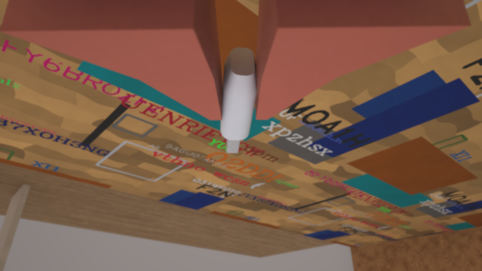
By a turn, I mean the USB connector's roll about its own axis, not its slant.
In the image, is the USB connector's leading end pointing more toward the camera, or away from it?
away

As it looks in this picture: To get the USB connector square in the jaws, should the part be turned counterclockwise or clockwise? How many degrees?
clockwise, 1 deg
